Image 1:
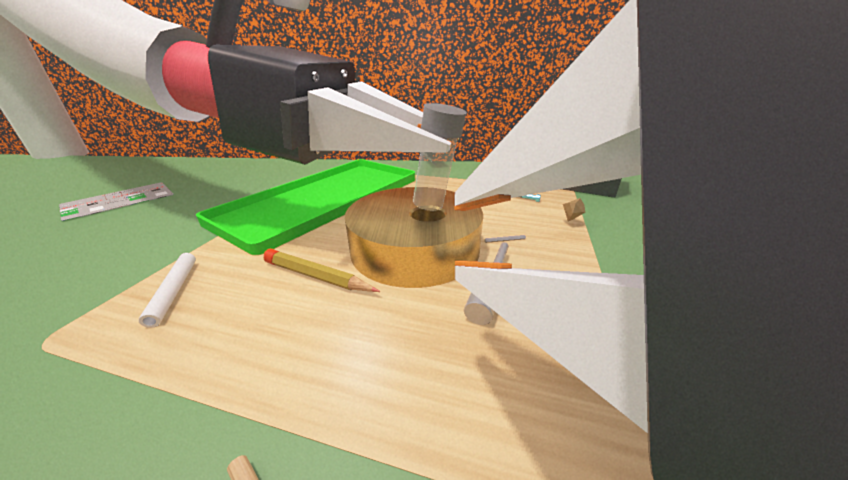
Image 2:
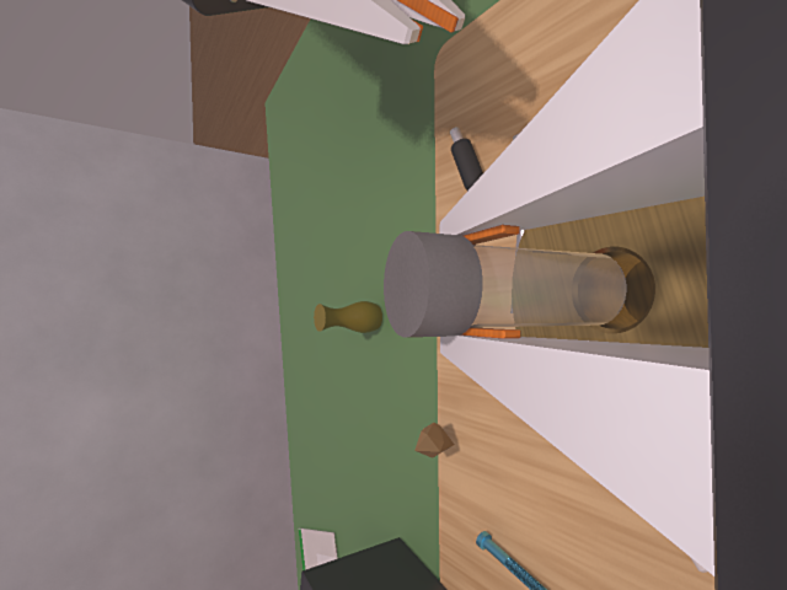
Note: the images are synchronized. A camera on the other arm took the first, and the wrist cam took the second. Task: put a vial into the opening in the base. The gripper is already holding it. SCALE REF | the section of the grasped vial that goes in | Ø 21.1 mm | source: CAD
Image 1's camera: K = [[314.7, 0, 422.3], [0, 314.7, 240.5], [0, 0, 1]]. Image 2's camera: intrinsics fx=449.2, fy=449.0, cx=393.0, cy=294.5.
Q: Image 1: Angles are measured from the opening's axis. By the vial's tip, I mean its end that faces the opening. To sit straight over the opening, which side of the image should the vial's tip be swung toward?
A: Right
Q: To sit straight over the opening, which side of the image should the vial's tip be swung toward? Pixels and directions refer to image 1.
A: Right
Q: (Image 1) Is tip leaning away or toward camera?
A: away
